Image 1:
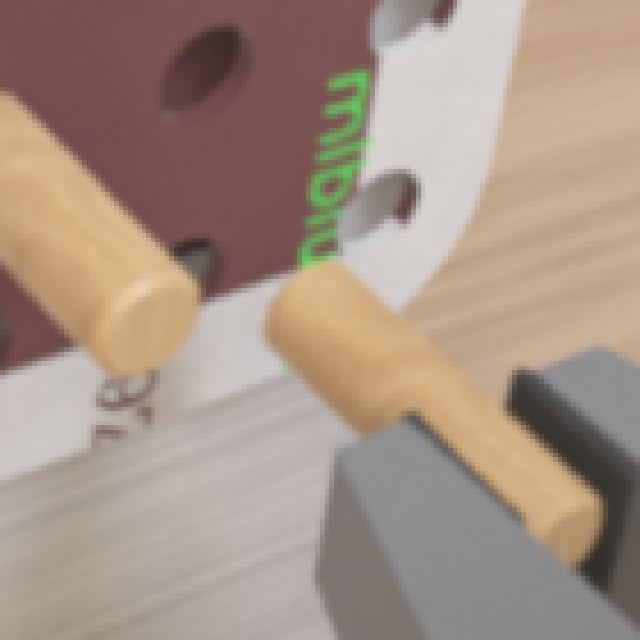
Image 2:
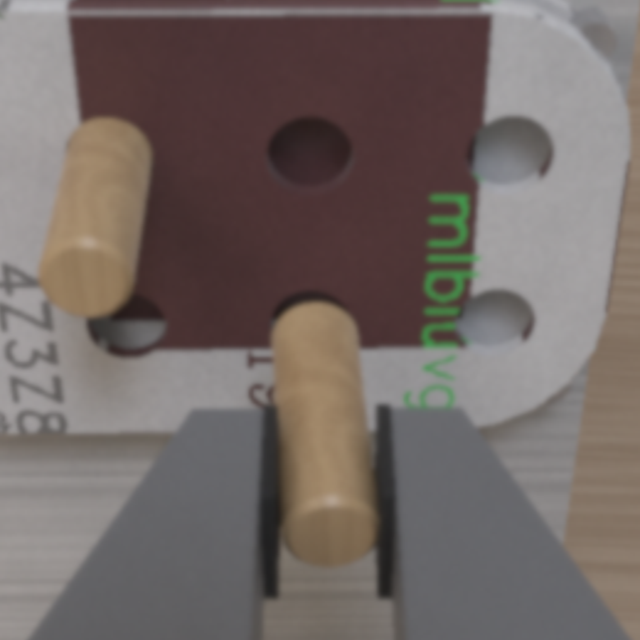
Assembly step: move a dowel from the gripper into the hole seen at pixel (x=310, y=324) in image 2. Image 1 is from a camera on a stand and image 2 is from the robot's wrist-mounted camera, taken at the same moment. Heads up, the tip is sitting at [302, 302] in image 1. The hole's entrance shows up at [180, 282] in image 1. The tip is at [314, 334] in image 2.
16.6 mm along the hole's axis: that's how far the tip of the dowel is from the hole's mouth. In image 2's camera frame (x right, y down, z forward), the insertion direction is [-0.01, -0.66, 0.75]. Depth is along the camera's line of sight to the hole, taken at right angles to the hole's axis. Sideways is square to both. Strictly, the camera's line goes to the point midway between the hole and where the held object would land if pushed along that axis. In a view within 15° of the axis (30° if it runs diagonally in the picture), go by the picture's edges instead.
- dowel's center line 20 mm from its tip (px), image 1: [453, 445]
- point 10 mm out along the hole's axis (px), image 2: [311, 371]
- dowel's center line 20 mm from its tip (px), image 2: [324, 449]
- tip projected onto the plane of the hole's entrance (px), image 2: [313, 257]
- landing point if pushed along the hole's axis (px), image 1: [194, 197]
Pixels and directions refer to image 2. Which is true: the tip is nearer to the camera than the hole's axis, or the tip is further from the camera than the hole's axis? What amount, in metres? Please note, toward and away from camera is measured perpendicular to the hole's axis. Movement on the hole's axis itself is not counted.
0.0098 m nearer
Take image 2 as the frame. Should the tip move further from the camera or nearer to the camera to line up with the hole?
further
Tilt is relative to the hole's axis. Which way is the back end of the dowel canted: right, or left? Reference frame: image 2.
It's canted right.
